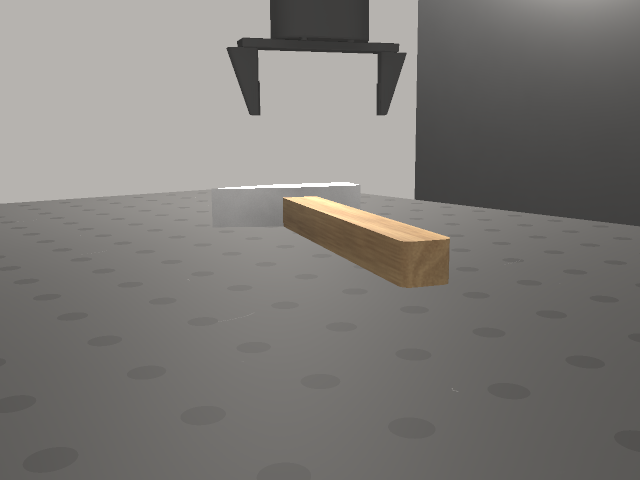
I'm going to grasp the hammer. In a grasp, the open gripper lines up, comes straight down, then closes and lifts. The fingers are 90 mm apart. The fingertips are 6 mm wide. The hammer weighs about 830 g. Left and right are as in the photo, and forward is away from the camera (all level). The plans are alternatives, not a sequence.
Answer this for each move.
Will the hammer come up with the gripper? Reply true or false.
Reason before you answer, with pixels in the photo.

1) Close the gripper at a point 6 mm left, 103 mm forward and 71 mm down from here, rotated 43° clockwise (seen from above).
Open fingertips: (269, 196) and (361, 200)
Their height above the table: 17 mm
Way in: clear.
The fingers overlap it by 14 mm from their tips.
They meet a corner or a slope.
That's too steep for friction to hold.
Answer: false

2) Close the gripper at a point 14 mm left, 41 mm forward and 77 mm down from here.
Open fingertips: (247, 217) and (355, 212)
Their height above the table: 10 mm
Way in: clear.
The fingers overlap it by 13 mm from their tips.
Width at the pads: 27 mm
Once gripped, the pads press on it head-on.
Weight: about 830 g
Center of mass: (303, 206), 14 mm horizontally from the middle of where it's gripped
The pads can hold that.
Answer: true
